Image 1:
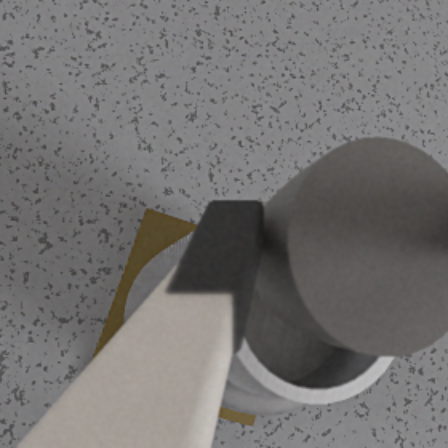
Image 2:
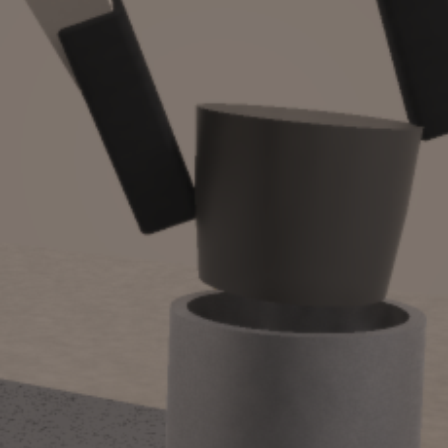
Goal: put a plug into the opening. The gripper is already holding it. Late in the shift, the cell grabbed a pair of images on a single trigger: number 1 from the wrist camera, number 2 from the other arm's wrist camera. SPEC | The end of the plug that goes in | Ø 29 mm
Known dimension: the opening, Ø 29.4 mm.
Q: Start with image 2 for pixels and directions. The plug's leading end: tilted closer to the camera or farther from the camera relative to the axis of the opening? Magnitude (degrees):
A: Farther, 2°
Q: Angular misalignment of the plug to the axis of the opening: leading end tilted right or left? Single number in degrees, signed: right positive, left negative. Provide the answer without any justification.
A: -3
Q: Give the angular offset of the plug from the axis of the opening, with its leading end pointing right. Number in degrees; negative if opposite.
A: -3
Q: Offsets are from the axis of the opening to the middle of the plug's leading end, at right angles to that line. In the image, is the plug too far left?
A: Yes
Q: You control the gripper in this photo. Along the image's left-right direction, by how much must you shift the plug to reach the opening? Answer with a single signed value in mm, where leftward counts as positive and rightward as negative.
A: -0.9 mm
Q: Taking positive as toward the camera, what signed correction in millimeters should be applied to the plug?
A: +6.7 mm
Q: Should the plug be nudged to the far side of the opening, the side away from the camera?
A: No
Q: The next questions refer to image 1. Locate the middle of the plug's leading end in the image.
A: (321, 253)
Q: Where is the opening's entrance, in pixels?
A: (319, 295)
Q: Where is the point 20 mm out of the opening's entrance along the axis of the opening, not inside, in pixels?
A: (367, 288)
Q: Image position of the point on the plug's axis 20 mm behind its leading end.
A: (376, 244)
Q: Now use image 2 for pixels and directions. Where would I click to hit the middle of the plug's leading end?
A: (292, 284)
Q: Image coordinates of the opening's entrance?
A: (297, 309)
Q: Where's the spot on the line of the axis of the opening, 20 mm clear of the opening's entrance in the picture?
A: (303, 158)
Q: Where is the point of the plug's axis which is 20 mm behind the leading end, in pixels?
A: (306, 140)
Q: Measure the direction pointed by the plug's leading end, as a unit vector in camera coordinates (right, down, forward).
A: [-0.09, 0.99, 0.10]
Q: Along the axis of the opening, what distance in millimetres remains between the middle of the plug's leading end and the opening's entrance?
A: 2.2 mm
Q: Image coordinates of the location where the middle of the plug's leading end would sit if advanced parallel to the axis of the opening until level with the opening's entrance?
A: (291, 299)
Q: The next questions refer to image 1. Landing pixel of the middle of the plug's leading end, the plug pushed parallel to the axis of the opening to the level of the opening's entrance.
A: (316, 255)
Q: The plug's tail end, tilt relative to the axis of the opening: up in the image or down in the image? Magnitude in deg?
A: Down, 2°
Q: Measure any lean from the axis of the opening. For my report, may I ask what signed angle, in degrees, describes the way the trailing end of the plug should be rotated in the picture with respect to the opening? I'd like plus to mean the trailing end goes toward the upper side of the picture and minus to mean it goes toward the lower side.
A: +2°
